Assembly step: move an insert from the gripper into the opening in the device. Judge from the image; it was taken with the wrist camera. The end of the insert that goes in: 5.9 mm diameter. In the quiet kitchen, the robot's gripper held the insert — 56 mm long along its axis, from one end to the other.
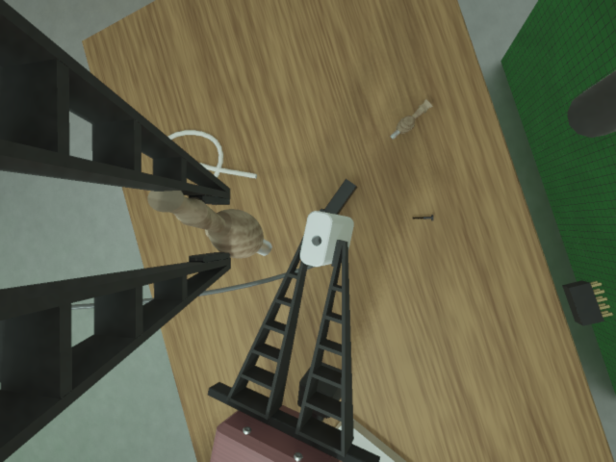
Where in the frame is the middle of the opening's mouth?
(316, 240)

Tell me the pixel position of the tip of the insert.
(265, 248)

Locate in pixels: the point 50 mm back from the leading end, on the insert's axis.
(181, 206)

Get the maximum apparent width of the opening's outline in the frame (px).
11 px

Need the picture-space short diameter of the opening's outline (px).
10 px

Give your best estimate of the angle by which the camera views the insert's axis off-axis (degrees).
31°

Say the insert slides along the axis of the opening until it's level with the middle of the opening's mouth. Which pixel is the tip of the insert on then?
(319, 245)

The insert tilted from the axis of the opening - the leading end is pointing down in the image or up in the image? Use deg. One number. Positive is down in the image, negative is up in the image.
15

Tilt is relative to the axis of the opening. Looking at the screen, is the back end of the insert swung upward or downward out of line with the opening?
upward

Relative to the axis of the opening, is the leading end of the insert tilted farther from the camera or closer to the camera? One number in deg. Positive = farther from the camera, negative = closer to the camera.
2

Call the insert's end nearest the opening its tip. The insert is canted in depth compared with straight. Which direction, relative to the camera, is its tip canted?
Away from the camera

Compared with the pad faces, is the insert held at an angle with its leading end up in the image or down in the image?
down

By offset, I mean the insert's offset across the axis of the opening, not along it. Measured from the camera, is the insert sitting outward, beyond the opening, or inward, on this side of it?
Inward

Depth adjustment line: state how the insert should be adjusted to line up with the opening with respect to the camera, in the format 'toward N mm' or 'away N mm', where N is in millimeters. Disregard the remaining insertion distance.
away 1.8 mm
